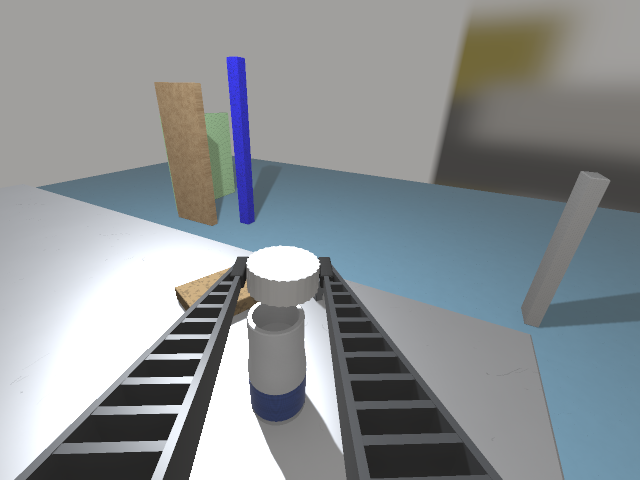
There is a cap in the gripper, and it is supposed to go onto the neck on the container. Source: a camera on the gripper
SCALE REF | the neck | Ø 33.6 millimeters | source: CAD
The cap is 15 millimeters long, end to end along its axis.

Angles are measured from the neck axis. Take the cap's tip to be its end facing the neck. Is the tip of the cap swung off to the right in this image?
No.
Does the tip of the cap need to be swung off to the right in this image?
Yes.
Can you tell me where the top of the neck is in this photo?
(275, 314)
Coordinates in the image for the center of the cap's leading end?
(283, 285)
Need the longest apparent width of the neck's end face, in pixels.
56
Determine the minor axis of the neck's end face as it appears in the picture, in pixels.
37
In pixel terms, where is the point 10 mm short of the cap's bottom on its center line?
(283, 269)
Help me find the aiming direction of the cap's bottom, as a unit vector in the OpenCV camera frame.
[-0.06, 0.91, 0.42]
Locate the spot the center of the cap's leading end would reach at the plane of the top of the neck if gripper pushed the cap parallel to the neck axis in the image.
(283, 313)
